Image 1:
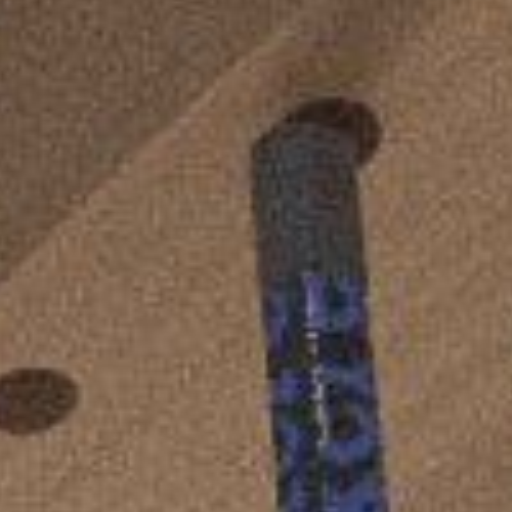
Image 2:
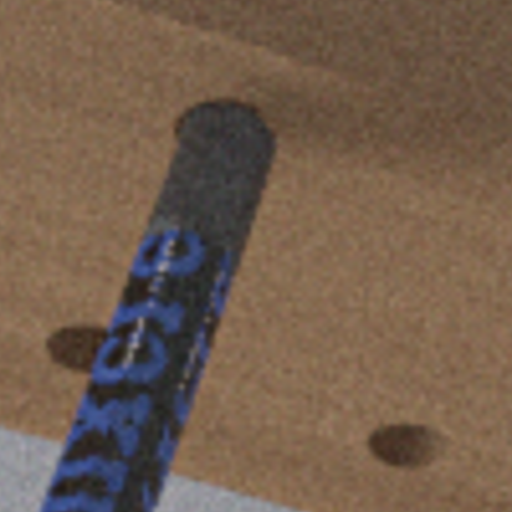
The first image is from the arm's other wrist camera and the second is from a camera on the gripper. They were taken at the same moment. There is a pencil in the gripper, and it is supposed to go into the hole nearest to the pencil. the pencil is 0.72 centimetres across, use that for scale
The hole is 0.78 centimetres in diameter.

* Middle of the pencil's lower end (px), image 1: (300,143)
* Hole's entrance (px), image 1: (327,140)
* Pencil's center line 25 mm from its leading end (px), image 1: (329,453)
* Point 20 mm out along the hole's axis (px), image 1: (387,338)
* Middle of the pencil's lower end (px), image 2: (233,129)
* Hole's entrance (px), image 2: (225,133)
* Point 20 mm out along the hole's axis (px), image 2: (217,341)
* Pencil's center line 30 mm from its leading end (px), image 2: (122,442)
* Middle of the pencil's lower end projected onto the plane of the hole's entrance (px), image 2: (234,110)
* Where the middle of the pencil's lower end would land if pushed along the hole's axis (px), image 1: (295,126)
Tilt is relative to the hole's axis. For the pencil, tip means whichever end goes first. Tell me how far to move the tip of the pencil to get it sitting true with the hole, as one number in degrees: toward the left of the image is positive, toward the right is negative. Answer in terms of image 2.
12°
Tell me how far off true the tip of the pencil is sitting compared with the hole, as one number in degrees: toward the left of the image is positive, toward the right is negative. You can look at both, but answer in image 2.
-12°
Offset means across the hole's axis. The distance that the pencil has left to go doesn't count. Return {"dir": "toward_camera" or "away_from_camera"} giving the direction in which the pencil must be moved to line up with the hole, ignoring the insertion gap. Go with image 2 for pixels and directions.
{"dir": "away_from_camera"}
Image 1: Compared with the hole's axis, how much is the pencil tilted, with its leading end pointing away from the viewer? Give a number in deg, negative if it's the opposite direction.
-9
